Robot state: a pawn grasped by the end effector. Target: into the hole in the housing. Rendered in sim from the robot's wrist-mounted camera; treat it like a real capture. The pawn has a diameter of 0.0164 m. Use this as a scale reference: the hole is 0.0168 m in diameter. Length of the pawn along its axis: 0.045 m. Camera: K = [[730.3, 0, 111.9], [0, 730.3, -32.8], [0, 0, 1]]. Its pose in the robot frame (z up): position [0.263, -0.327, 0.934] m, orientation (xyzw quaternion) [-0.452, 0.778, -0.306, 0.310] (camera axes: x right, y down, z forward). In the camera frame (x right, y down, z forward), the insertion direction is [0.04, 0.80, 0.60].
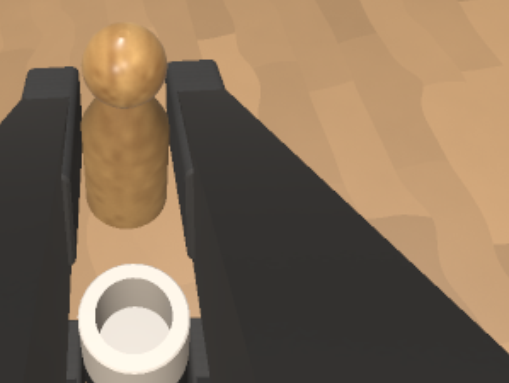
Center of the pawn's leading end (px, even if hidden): (126, 194)
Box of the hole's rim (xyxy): [95, 278, 172, 354]
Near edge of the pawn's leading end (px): (128, 228)
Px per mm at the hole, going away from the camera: 4.6
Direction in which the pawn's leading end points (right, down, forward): [0.02, 0.78, 0.63]
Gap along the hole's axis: 28.5 mm
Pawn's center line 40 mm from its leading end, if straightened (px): (118, 50)
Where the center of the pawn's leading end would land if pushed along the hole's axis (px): (130, 270)

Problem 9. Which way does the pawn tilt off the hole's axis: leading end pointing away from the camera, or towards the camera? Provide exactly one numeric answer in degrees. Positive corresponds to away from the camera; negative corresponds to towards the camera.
2

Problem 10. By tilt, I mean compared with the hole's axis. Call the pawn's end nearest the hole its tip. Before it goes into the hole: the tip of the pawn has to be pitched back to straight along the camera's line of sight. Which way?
Toward the lens

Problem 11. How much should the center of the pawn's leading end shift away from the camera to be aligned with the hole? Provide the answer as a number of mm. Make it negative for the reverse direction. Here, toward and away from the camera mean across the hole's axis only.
-10.1

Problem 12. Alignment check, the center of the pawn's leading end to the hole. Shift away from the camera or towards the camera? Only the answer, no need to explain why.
Towards

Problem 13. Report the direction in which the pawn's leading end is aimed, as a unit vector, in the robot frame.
[0.06, 0.17, -0.98]

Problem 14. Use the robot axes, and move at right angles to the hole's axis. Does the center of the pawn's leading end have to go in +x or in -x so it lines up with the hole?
-x

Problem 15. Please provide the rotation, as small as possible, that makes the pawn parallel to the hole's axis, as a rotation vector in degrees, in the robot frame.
[-1, 2, 0]

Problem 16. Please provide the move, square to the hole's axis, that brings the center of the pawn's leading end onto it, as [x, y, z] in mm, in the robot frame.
[-9.5, 3.6, 0.3]

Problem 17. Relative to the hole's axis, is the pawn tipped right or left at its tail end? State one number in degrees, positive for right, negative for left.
1
